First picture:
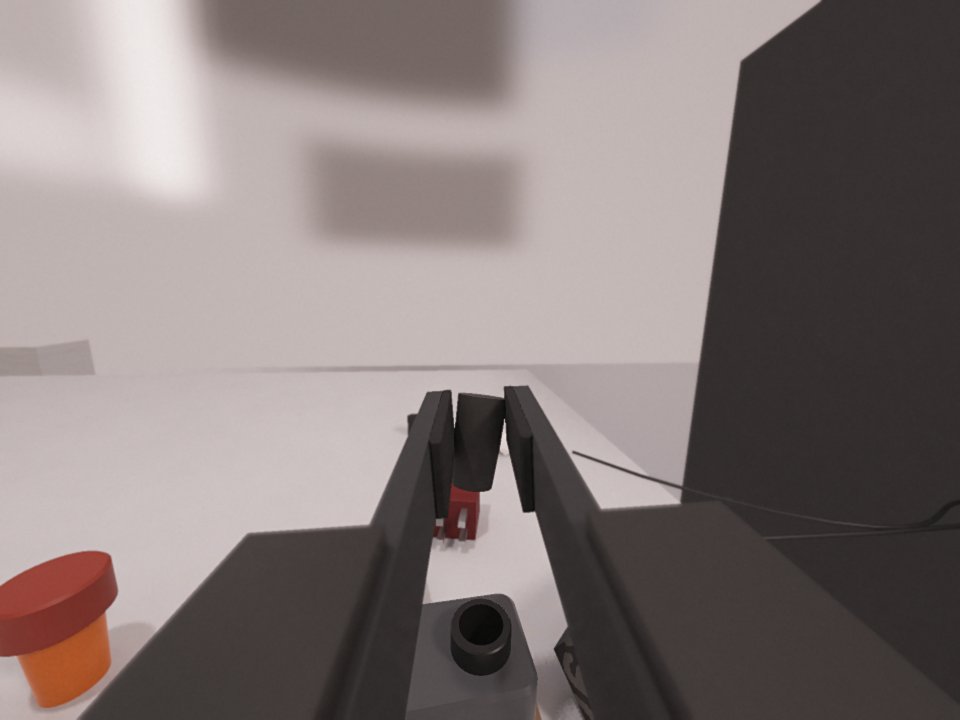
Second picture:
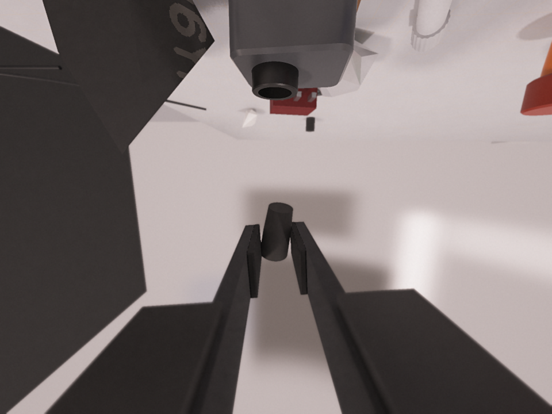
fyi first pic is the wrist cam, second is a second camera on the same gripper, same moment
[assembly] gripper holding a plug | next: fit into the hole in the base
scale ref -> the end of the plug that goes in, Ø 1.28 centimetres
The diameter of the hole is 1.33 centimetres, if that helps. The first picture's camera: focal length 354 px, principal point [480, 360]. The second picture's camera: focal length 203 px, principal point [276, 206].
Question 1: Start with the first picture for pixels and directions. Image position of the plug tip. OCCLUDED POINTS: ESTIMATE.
[471, 484]
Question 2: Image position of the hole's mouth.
[481, 623]
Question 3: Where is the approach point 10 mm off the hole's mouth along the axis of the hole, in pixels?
[481, 594]
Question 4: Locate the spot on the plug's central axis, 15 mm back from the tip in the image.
[478, 429]
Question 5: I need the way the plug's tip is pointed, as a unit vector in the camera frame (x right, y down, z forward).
[-0.12, 0.99, -0.03]
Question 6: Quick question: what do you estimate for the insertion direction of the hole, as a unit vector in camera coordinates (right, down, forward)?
[-0.02, 0.98, 0.19]
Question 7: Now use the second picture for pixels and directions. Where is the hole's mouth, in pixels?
[274, 93]
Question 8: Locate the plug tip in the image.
[280, 207]
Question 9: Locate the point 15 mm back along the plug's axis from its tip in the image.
[276, 236]
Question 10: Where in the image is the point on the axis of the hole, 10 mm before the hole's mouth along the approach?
[274, 120]
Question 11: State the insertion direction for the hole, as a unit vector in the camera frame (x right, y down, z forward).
[0.02, -0.98, -0.20]
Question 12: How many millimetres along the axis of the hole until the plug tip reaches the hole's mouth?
45.7 mm
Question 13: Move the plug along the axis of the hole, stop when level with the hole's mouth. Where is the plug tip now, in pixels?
[283, 92]
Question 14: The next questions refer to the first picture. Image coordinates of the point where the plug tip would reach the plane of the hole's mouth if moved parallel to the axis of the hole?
[470, 626]
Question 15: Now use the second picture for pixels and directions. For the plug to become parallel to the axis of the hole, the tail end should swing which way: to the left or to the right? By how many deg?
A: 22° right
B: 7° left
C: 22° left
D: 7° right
D
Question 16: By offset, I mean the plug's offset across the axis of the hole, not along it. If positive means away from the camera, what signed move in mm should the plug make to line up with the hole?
+1.0 mm
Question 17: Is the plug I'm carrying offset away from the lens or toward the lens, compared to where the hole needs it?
It's offset toward the lens.
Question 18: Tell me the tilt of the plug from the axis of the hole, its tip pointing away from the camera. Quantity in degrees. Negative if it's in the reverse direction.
-13
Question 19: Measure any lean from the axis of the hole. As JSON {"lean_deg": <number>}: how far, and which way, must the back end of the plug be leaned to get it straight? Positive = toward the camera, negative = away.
{"lean_deg": 13}
